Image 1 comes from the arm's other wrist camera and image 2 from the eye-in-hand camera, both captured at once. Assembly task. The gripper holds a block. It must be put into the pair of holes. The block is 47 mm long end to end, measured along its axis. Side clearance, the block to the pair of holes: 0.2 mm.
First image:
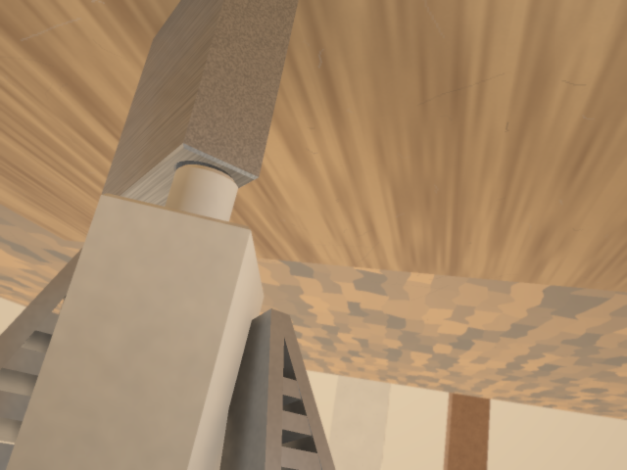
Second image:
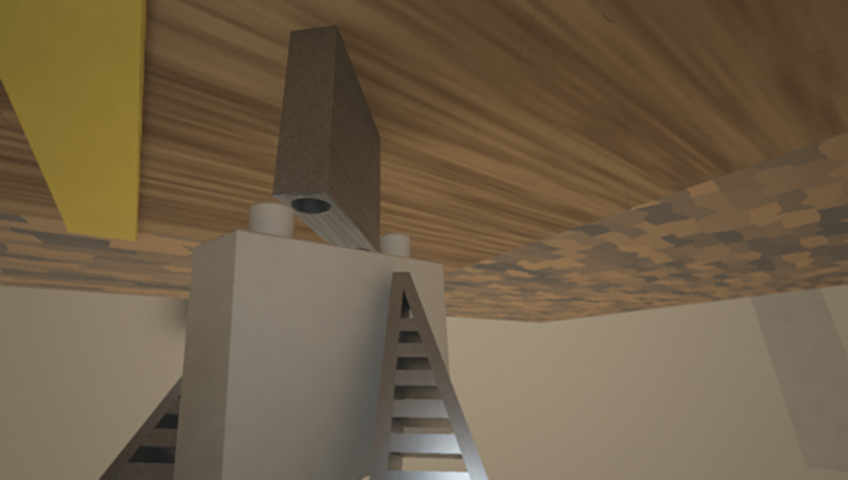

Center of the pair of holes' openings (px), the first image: x=161, y=203
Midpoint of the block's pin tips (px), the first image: x=222, y=214
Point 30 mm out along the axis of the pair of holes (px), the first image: x=107, y=392
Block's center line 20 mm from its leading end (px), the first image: x=184, y=348
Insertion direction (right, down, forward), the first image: [0.16, -0.93, 0.34]
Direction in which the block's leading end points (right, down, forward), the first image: [0.22, -0.94, 0.25]
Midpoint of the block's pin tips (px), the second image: x=344, y=223
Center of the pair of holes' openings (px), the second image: x=338, y=233
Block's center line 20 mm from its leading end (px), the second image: x=344, y=318
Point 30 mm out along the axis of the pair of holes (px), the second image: x=332, y=357
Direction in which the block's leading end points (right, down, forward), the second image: [-0.06, -0.97, 0.22]
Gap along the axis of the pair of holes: 3 mm
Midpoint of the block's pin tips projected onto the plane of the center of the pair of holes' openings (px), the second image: x=344, y=212
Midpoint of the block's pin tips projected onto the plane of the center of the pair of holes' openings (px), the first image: x=226, y=197

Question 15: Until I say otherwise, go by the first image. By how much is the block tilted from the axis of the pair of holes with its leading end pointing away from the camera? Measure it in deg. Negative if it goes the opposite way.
-6

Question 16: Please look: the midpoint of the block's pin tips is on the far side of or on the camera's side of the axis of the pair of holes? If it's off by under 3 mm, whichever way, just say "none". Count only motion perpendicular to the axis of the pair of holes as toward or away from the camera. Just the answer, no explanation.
Camera's side

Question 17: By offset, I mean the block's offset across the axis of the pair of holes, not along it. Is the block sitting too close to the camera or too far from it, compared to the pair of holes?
Too close

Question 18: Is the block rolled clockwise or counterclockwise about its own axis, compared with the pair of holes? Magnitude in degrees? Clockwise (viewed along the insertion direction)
31° counterclockwise

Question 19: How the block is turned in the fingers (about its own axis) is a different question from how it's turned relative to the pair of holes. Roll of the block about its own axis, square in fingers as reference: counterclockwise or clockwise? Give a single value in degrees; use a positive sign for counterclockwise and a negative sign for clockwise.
31

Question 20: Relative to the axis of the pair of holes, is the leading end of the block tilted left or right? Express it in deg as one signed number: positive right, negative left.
2

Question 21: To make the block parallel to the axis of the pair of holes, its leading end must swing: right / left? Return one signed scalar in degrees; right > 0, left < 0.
-2

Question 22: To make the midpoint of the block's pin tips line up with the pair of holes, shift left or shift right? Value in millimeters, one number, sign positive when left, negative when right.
9

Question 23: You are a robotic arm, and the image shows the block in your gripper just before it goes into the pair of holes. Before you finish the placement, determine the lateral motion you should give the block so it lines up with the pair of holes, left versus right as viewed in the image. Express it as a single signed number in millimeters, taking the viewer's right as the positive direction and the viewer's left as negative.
-9 mm

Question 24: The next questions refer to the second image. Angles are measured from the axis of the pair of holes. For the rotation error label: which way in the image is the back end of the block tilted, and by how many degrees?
Right, 2°
